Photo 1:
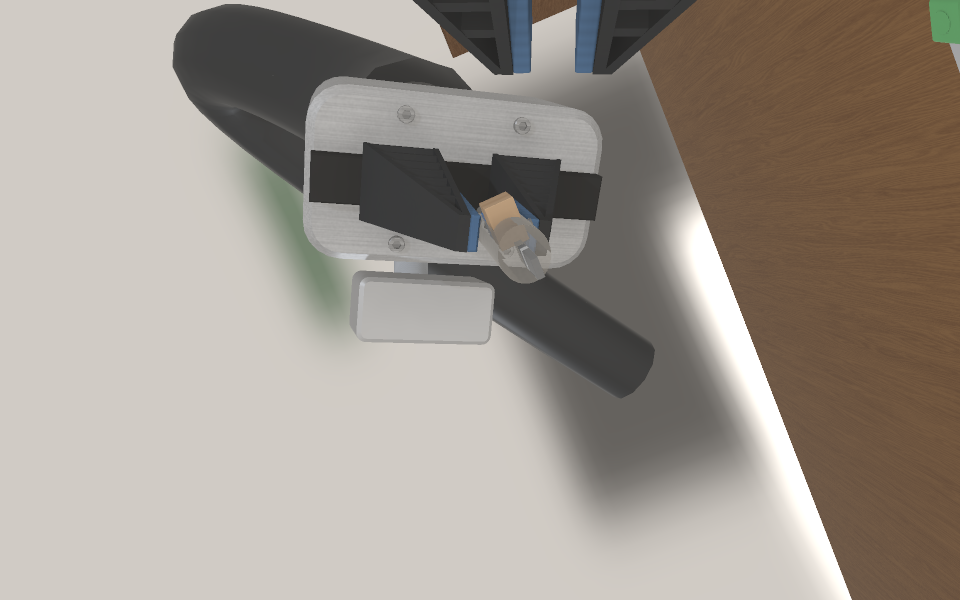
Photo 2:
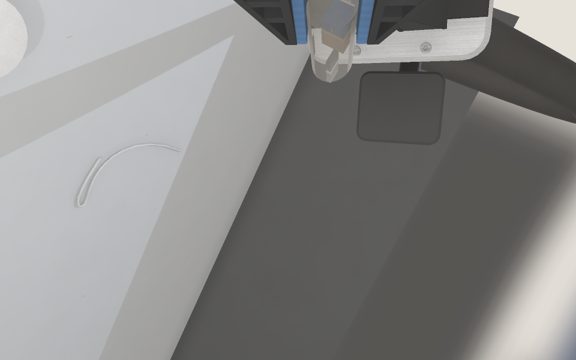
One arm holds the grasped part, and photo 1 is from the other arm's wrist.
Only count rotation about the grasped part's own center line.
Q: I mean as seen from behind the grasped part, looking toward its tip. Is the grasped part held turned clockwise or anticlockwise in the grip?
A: Clockwise
